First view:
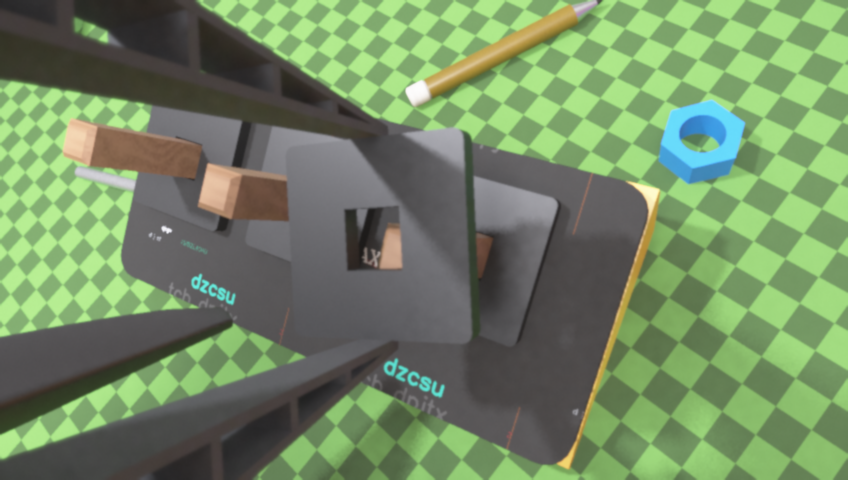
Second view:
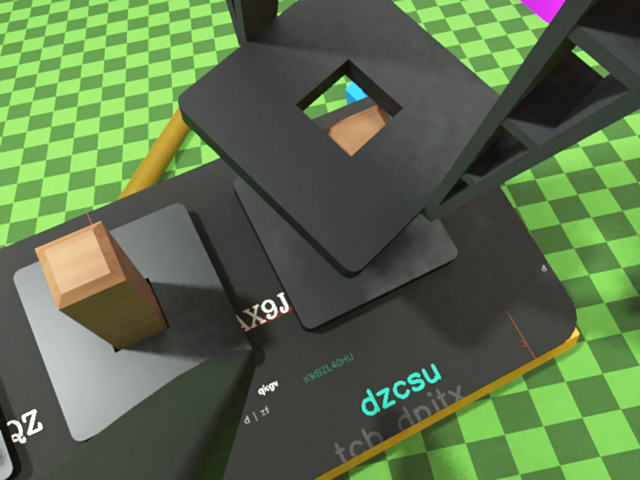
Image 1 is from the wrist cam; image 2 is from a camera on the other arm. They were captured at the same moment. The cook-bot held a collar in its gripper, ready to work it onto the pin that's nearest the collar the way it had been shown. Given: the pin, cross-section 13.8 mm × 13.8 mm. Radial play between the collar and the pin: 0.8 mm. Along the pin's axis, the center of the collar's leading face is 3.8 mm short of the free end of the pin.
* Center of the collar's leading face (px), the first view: (384, 238)
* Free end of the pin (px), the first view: (400, 256)
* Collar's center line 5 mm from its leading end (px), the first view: (374, 238)
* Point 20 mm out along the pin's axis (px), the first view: (361, 258)
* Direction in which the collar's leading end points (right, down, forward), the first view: [0.42, -0.04, 0.91]
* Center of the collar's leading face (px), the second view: (346, 120)
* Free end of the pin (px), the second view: (367, 136)
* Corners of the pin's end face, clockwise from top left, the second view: (337, 126), (376, 109), (398, 146), (358, 163)
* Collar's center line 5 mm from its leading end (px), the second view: (349, 109)
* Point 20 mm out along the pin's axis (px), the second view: (382, 85)
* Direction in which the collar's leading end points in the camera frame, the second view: [-0.08, 0.28, 0.96]
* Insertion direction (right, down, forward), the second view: [-0.07, 0.32, 0.94]
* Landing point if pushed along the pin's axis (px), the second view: (344, 129)
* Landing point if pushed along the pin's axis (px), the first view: (391, 238)
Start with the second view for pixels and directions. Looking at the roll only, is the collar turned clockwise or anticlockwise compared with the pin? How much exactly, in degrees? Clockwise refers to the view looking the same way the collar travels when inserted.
Anticlockwise, 19 deg
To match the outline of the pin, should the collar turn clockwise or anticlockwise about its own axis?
Clockwise
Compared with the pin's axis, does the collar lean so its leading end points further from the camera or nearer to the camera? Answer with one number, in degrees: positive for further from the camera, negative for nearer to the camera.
2
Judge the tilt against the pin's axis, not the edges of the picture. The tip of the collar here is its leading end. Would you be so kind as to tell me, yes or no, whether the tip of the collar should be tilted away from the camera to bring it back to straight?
No
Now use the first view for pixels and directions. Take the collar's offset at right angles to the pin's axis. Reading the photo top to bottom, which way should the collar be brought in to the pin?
Toward the bottom
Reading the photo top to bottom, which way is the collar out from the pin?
Toward the top
